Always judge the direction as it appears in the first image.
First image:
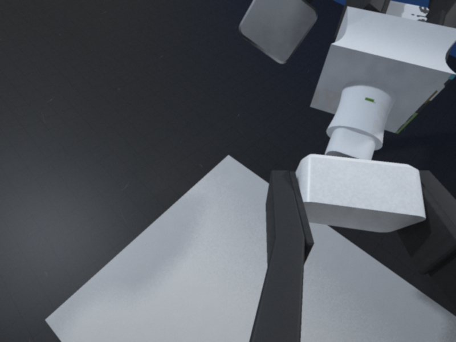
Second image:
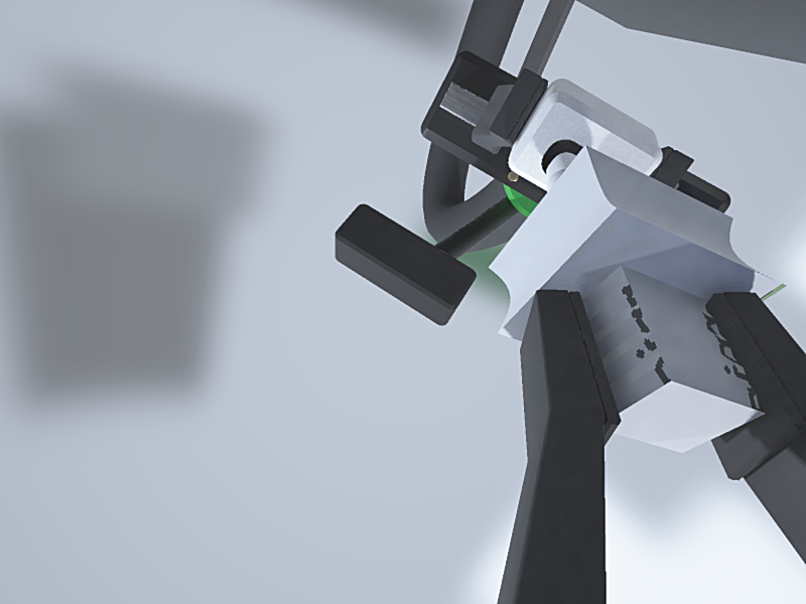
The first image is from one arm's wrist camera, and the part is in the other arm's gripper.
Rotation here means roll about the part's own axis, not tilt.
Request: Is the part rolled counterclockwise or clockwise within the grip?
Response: counterclockwise
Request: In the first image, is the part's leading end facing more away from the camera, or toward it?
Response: toward
